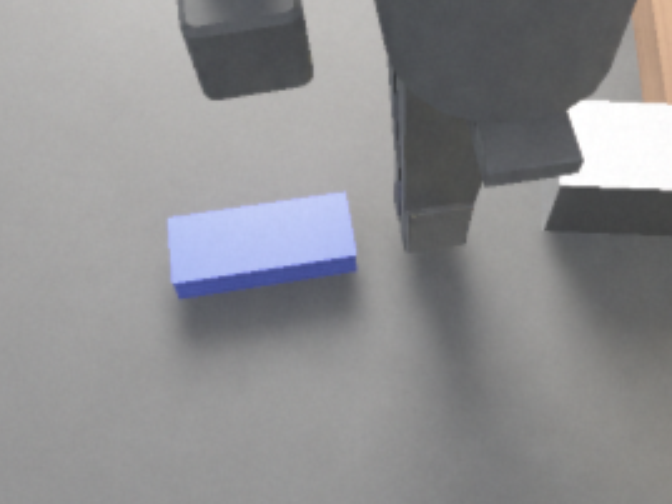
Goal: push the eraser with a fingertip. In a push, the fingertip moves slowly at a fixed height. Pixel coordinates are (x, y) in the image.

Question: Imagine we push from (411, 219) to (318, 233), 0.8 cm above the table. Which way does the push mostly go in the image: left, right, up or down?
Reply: left

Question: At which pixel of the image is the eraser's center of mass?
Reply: (263, 245)

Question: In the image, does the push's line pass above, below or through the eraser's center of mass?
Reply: Through it

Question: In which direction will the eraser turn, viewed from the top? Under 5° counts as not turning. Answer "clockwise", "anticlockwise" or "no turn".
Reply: no turn
